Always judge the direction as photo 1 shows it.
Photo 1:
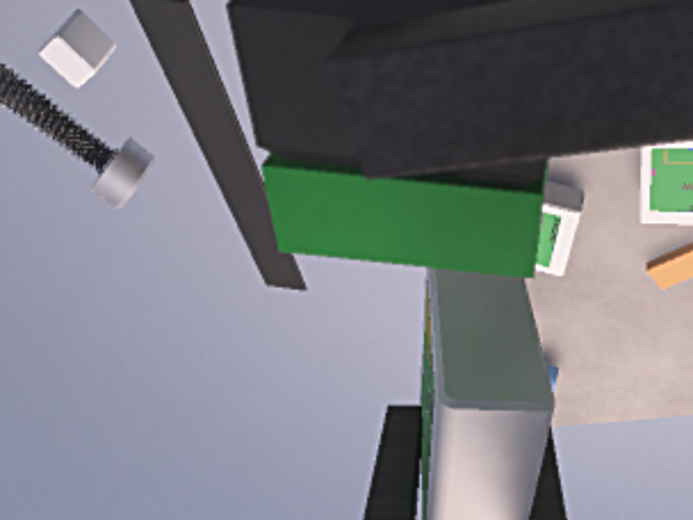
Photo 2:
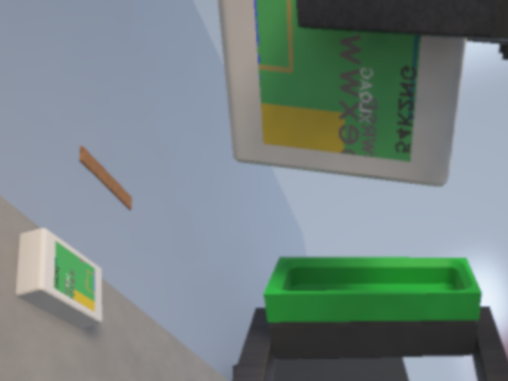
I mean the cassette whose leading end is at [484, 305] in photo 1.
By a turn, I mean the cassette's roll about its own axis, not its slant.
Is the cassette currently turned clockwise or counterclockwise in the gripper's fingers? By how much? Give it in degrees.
4.9° counterclockwise
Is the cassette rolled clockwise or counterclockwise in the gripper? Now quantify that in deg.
4.9° counterclockwise
